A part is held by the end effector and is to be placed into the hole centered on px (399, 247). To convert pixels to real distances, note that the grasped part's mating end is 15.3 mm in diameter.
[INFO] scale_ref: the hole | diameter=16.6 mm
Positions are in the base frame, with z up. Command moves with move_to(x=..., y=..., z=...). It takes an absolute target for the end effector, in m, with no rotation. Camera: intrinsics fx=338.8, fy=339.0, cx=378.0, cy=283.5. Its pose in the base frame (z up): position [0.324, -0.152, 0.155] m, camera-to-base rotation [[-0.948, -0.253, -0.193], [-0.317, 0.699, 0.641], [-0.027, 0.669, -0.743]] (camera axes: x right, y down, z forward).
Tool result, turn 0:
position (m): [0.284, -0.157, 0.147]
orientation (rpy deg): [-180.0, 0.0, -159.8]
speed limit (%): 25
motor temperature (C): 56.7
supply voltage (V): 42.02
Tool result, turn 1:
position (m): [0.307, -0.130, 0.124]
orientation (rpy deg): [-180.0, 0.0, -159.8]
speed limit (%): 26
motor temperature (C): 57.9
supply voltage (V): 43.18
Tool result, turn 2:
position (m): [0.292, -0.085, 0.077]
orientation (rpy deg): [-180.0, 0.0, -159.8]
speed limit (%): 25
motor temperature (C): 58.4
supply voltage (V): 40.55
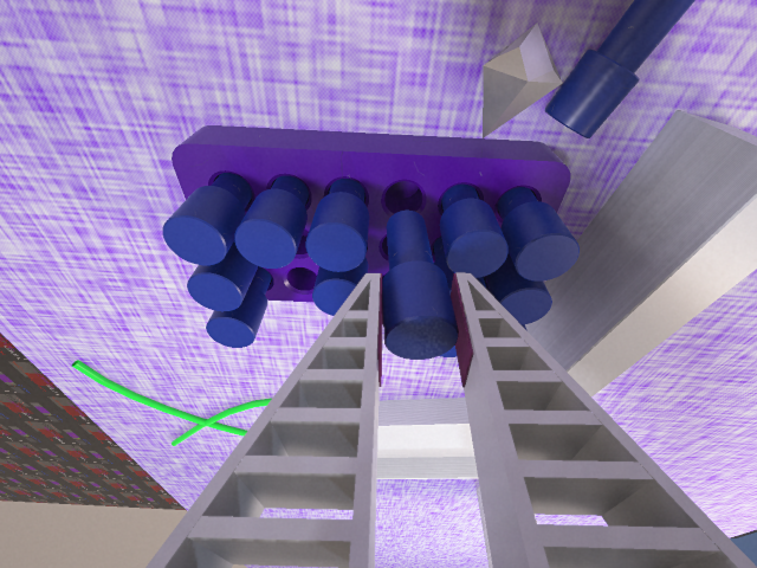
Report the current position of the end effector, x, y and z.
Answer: [0.292, -0.085, 0.077]
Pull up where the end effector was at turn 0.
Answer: [0.284, -0.157, 0.147]
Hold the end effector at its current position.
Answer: move_to(x=0.292, y=-0.085, z=0.077)
